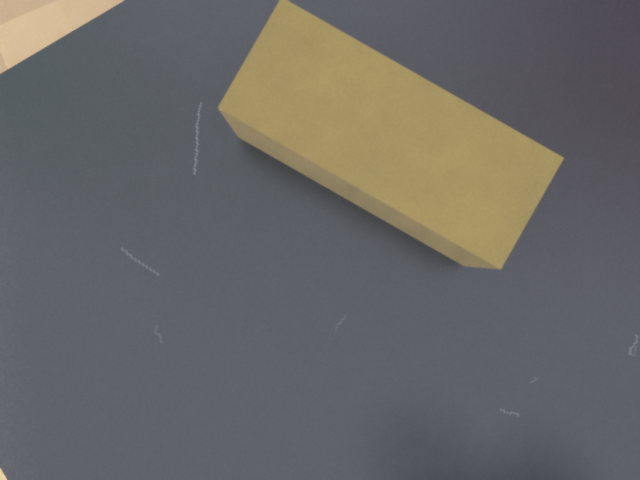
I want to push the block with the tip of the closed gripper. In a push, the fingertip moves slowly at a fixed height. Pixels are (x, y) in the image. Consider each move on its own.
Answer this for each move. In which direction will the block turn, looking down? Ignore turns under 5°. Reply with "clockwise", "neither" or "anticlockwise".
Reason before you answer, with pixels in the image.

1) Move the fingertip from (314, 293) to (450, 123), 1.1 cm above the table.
Center of mass: (382, 146)
Looking along the push, its line passes 1.4 cm right of the center of mass.
Pushing on the right turns it counterclockwise.
Answer: anticlockwise

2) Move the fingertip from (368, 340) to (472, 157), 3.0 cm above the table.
Center of mass: (382, 146)
Looking along the push, its line passes 2.9 cm right of the center of mass.
Pushing on the right turns it counterclockwise.
Answer: anticlockwise
